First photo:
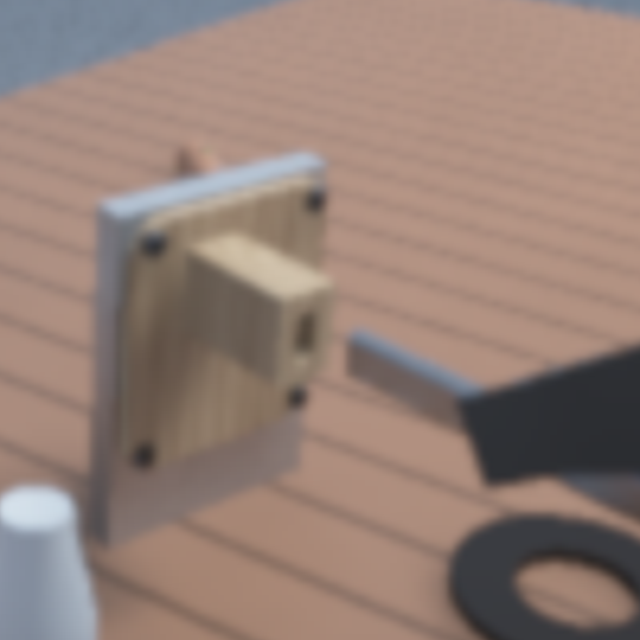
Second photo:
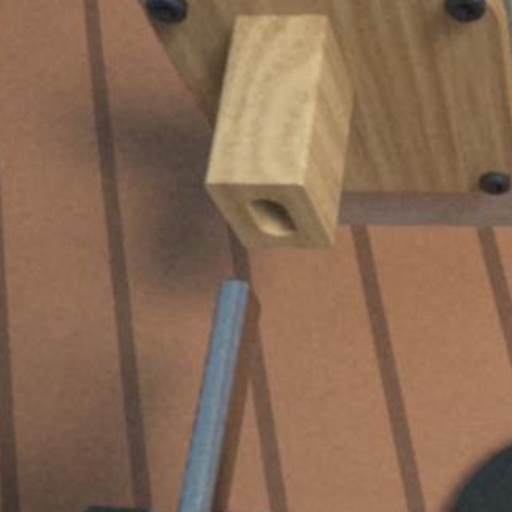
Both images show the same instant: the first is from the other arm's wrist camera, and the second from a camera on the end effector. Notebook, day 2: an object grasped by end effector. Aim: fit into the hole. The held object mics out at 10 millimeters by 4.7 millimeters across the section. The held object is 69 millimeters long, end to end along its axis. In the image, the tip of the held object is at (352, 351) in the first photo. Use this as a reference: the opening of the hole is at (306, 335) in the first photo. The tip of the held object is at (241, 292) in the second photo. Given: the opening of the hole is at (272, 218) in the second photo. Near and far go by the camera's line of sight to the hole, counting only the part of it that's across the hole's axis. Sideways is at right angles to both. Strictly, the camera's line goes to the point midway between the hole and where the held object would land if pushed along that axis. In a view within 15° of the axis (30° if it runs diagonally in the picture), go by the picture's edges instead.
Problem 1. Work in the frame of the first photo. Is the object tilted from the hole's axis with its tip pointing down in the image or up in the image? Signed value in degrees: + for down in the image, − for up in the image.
1.8

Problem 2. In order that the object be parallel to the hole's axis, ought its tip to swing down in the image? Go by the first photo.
No

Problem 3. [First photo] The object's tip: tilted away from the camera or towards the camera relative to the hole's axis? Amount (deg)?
1.2 deg away

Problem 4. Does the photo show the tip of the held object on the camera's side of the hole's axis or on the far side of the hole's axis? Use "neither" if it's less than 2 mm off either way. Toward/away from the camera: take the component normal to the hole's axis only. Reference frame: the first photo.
Camera's side
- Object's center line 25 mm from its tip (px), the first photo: (452, 401)
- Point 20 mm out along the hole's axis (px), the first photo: (379, 375)
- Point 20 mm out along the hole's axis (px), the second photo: (253, 339)
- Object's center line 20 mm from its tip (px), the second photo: (218, 422)
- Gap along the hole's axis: 14 mm
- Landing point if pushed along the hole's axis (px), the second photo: (255, 207)
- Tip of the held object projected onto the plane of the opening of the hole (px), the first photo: (301, 323)
